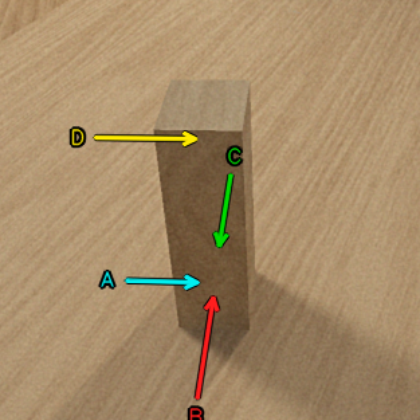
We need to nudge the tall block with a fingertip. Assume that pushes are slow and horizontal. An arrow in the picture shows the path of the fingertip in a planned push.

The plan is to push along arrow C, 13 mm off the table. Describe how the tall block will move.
It slides along with almost no turn.
